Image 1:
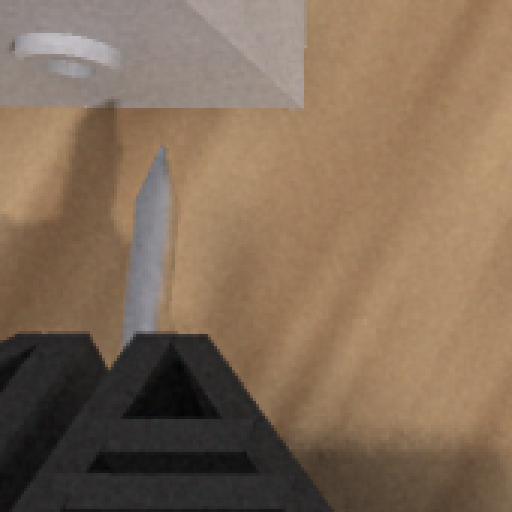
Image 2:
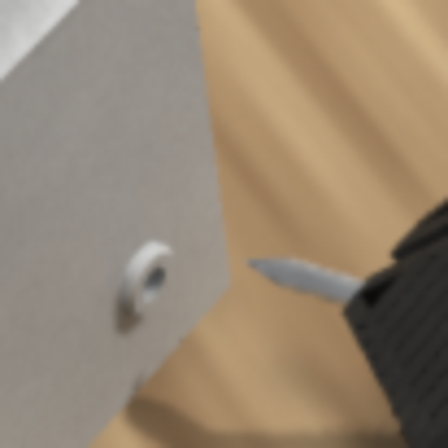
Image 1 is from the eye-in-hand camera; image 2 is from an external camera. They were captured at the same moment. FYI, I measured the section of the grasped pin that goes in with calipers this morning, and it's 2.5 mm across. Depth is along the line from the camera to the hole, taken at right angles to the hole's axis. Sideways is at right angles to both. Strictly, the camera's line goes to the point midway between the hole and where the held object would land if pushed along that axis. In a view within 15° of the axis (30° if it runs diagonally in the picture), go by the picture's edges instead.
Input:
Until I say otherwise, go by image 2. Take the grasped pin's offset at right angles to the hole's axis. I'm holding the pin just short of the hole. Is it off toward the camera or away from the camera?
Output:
It's off away from the camera.
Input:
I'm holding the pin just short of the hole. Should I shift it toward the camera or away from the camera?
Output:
I should shift it toward the camera.
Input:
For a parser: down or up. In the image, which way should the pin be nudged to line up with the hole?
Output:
down
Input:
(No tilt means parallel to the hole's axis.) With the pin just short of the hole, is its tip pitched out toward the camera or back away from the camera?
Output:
Back away from the camera
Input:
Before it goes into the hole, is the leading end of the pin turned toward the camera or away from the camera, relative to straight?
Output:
away
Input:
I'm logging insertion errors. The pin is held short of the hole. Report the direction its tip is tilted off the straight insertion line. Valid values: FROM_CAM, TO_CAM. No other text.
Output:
FROM_CAM
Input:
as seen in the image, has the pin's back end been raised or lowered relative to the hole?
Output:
it's been raised.
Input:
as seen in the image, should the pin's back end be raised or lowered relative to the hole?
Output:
it should be lowered.
